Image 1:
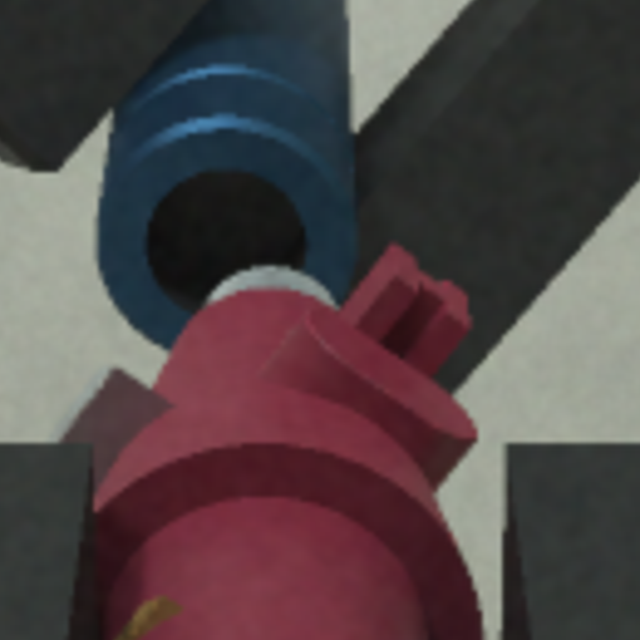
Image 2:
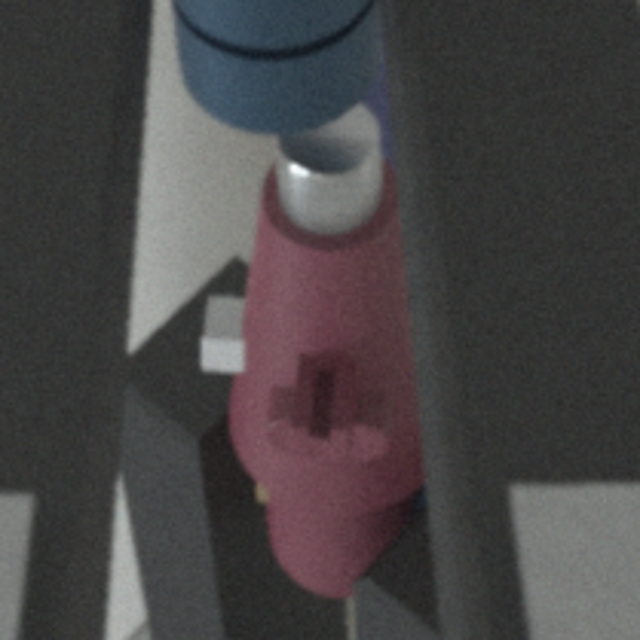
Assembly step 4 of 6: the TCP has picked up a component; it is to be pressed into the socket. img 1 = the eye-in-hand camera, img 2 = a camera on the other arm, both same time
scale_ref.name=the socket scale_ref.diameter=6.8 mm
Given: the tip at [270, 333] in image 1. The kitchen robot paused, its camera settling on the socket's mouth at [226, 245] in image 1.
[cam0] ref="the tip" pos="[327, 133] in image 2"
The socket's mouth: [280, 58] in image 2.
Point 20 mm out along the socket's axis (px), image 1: [216, 424]
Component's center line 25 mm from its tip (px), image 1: [265, 589]
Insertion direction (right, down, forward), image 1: [-0.03, -0.41, 0.91]
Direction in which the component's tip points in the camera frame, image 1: [-0.03, -0.41, 0.91]
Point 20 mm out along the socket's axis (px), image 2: [295, 268]
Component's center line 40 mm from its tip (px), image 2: [346, 492]
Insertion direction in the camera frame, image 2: [-0.04, -0.73, -0.69]
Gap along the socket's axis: 6.6 mm
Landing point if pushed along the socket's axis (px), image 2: [323, 60]
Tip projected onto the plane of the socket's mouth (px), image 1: [271, 278]
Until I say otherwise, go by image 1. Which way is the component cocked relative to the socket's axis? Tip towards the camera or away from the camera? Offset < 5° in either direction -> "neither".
neither
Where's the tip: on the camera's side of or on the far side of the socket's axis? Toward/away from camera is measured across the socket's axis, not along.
Far side
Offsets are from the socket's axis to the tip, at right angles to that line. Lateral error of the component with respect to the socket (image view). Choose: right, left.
Right
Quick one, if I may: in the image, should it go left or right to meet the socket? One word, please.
left
